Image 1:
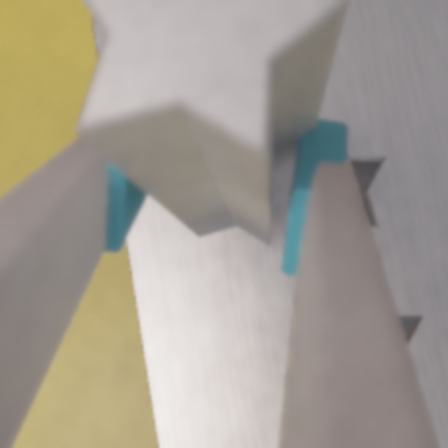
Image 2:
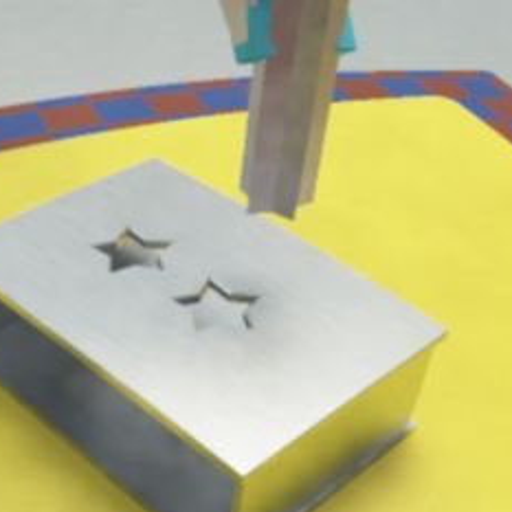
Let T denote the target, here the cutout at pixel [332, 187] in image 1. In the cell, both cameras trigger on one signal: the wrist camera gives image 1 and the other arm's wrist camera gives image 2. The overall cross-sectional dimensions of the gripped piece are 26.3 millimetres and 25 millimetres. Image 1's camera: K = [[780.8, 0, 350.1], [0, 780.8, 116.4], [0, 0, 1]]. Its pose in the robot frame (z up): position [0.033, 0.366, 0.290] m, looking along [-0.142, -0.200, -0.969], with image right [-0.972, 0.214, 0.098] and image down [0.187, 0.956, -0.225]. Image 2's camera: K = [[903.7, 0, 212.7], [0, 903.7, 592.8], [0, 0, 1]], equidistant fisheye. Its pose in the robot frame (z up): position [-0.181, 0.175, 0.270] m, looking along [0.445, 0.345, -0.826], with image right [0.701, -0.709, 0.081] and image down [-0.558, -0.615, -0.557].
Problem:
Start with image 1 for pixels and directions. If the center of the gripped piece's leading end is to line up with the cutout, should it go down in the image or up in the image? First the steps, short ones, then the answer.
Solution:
Tip at (242, 193), cutout at (332, 187)
Gap along the axis ≈ 33.0 mm
Pushed straight in, it lands at (246, 209)
Its miss has a component of 23.3 px down in the image
Scale that way ≈ 3.63 px/mm
Offset = 23.3 / 3.63 = 6.4 mm
Answer: Up
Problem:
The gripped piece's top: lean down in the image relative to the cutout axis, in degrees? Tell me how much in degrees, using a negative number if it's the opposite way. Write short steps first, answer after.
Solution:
Tip at (242, 193)
50 mm back along its center line: (231, 155)
If it were straight, that would be at (231, 155)
The difference has a component of 0.0 px down in the image
At about 5.82 px/mm, that's 0.0 / 5.82 = 0.0 mm
Its top leans asin(0.0 / 50) = 0° that way
Answer: 0
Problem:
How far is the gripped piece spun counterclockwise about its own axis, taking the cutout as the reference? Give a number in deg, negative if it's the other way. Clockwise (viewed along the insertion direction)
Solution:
-19
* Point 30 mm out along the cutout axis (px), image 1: (342, 170)
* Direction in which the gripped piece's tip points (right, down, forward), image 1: [-0.10, 0.23, 0.97]
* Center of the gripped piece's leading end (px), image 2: (274, 202)
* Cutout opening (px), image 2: (218, 305)
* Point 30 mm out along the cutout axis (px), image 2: (226, 234)
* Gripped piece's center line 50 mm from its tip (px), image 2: (293, 72)
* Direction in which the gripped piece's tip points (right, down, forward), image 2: [-0.08, 0.56, 0.83]
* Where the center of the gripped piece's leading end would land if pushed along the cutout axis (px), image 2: (262, 278)
